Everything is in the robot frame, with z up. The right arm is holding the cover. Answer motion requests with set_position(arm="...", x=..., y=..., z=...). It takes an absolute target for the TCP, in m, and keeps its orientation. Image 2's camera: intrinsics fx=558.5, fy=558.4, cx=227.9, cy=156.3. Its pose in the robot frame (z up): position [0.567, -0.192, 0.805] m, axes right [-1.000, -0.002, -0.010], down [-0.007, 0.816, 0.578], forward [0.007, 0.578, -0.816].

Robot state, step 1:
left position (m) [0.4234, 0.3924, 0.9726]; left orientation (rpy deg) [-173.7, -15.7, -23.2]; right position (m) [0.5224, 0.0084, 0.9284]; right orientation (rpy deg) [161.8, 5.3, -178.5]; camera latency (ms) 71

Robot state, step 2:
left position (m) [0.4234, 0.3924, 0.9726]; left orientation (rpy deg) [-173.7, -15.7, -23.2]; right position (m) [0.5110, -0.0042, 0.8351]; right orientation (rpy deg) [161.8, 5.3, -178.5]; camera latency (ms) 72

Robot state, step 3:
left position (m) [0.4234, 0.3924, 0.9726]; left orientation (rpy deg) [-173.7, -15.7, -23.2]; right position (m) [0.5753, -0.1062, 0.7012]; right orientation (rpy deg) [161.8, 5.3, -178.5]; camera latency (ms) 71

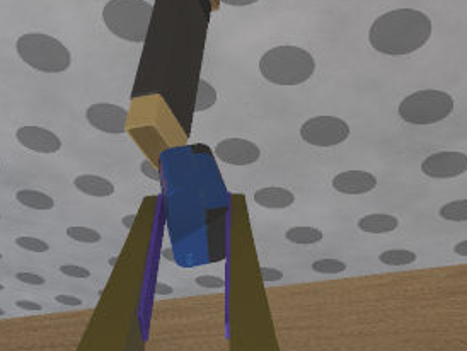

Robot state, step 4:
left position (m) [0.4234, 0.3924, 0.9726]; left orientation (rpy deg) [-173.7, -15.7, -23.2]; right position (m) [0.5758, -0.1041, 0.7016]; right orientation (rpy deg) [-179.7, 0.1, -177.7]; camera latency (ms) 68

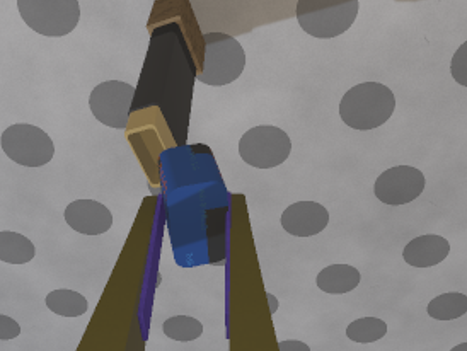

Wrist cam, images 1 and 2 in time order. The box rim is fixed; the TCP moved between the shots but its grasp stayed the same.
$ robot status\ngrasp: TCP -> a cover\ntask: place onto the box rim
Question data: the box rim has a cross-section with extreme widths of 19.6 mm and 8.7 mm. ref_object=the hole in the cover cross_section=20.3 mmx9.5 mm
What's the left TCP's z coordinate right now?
0.9726 m

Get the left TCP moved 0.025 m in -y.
set_position(arm="left", x=0.4234, y=0.3674, z=0.9726)
